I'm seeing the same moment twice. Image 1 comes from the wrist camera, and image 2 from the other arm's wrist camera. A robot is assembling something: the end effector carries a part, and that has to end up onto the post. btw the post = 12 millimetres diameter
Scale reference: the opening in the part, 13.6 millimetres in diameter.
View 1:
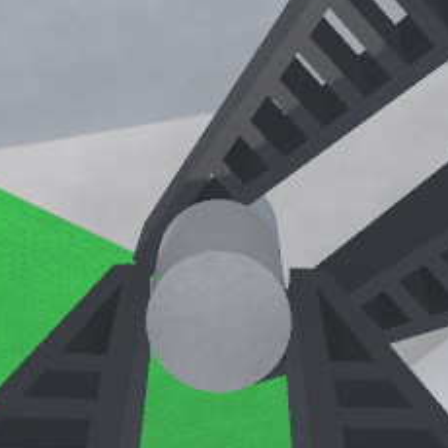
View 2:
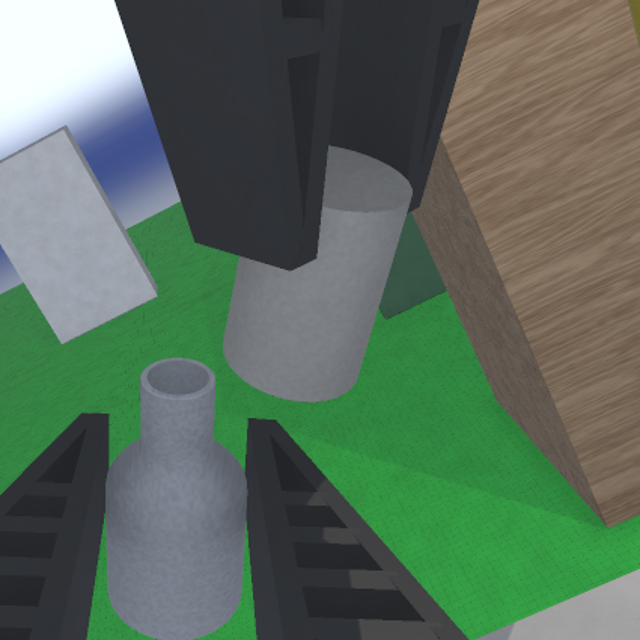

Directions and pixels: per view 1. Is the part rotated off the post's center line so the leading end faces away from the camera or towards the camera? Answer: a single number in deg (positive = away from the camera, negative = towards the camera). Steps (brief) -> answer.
Leading end at (219, 258)
20 mm back along its center line: (218, 302)
If it were straight, that would be at (217, 324)
The difference has a component of 21.1 px towards the camera
At about 6.73 px/mm, that's 21.1 / 6.73 = 3.1 mm
Its back end leans asin(3.1 / 20) = 9° that way, so its leading end points away from the camera
=> +9
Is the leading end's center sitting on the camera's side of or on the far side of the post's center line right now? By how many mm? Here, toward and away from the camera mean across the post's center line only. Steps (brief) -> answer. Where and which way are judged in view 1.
View 1: leading end at (219, 258), post at (218, 336)
View 2: leading end at (289, 357), post at (178, 377)
Let g be the gap along the axis, d the offset away from view 1's camera, and s the offset to the right in view 1
s ≈ -0.2 mm
In view 1 it looks -11.6 mm out along the axis: 0.5 g + 0.87 d = -11.6
In view 2 it looks 2.9 mm out along the axis: 0.84 g + 0.37 d - 0.4 s = 2.9
Solving: g = 12.4 mm, d = -20.4 mm
=> 20.4 mm to the camera's side
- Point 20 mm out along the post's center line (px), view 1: (217, 405)
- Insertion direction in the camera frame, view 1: [0.03, -0.24, 0.97]
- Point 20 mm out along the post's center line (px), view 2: (179, 262)
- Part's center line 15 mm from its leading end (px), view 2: (312, 263)
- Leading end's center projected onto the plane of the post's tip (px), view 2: (283, 433)
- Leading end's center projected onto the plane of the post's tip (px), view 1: (219, 224)
